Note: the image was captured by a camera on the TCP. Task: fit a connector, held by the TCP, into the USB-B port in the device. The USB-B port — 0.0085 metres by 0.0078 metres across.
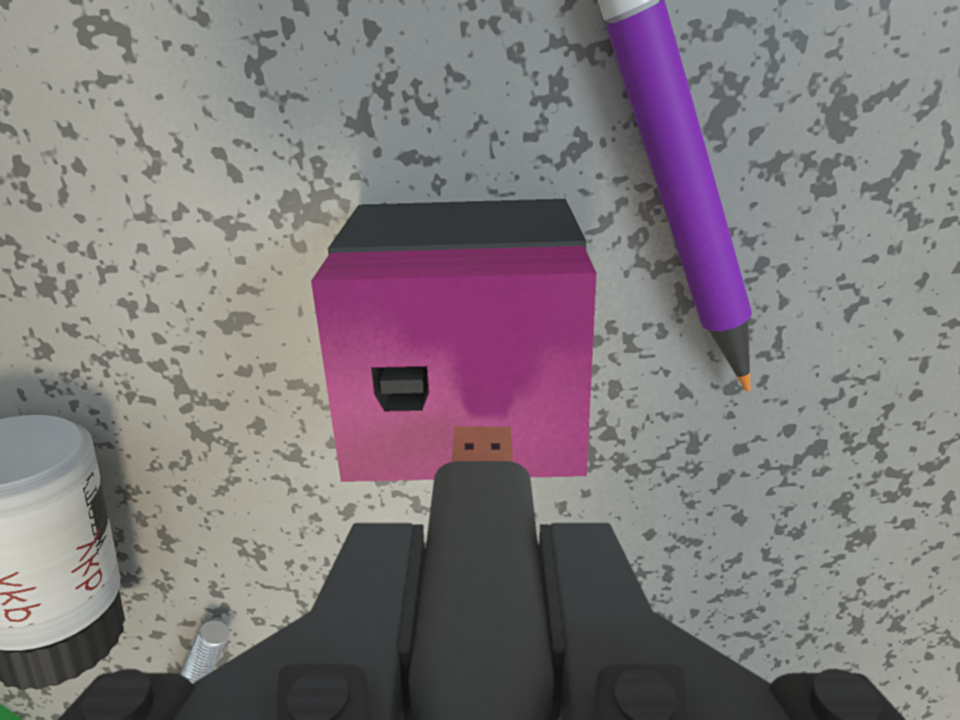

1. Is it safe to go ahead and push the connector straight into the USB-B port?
No. Tilt the connector's back end 2.6° away from the camera, pivoting on its leading end. Move the connector 12.9 mm left and 3.4 mm toward the camera. Then push it straight in.
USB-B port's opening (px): (401, 389)
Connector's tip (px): (482, 447)
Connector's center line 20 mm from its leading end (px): (482, 537)
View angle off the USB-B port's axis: 29.7°
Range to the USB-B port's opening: 10.3 cm
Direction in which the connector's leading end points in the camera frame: [0.00, -0.40, 0.92]
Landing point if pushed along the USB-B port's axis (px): (482, 416)
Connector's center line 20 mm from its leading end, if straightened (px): (482, 543)
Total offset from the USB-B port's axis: 13.4 mm
